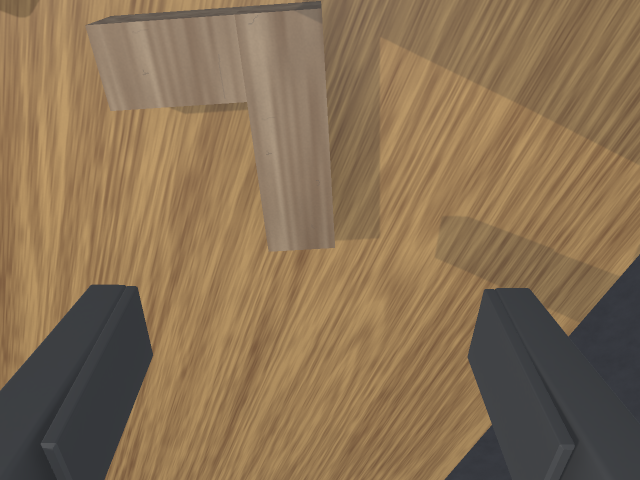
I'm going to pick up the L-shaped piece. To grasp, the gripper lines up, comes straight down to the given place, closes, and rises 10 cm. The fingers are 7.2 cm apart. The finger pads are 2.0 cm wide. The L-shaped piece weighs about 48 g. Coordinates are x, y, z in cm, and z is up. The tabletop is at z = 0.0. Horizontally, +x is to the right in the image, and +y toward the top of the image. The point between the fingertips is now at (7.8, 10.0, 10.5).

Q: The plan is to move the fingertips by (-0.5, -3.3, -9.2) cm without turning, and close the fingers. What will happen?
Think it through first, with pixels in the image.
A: Open fingertips: (214, 233) and (387, 235)
Their height above the table: 1.3 cm
Way in: clear.
The fingers overlap it by 0.9 cm from their tips.
Width at the pads: 2.7 cm
Once gripped, the pads press on it head-on.
Weight: about 48 g
Center of mass: (254, 110), 5.2 cm horizontally from the middle of where it's gripped
The pads can hold that.
Answer: It's held firmly, and lifts cleanly.

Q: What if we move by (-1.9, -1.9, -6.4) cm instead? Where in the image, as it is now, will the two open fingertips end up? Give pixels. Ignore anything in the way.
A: (157, 241) and (361, 243)

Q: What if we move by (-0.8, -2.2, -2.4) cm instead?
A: (157, 322) and (409, 324)
